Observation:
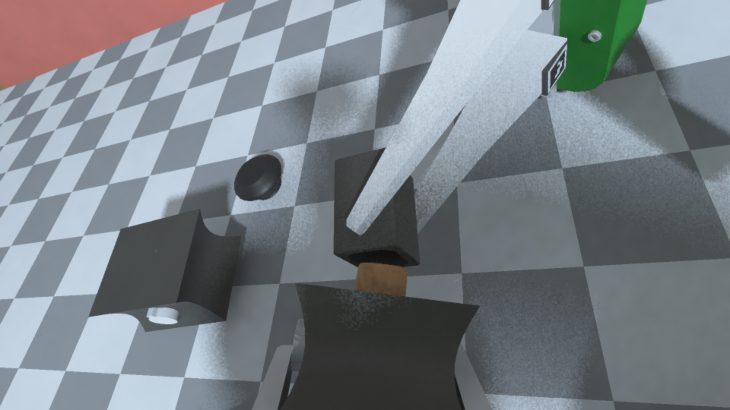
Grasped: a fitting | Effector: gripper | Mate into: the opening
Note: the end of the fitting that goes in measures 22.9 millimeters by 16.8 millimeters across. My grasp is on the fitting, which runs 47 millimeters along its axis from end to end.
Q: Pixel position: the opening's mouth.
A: (379, 260)
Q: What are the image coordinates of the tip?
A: (381, 270)
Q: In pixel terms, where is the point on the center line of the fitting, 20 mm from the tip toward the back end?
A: (375, 329)
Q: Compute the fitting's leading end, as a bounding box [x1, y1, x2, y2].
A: [358, 262, 406, 277]
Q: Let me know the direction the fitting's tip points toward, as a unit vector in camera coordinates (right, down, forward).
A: [0.11, -0.93, 0.35]
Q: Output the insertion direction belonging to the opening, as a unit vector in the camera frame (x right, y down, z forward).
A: [-0.02, -0.92, 0.40]
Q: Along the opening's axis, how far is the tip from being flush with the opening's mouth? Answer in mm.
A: 4.8 mm
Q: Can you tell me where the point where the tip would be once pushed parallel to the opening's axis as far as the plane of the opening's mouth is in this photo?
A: (380, 257)
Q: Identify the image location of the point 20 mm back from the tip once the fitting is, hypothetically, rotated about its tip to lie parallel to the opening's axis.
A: (383, 329)
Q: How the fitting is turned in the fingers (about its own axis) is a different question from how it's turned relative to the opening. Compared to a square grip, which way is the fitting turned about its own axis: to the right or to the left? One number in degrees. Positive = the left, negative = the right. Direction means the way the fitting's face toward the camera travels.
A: -4
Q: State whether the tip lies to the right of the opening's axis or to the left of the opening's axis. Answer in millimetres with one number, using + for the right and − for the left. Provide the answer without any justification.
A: 0.6
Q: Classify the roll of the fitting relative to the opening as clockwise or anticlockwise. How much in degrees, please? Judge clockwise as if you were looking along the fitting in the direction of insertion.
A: 27° clockwise
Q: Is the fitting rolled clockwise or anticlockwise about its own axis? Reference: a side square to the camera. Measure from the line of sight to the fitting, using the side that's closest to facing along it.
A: Clockwise
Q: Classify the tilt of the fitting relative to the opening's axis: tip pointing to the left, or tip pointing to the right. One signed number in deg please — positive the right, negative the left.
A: 8
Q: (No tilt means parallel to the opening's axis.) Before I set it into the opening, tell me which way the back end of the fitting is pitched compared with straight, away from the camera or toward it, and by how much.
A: Away from the camera by 3°
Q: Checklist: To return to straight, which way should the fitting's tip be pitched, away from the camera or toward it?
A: The tip should be pitched 3° away from the camera.
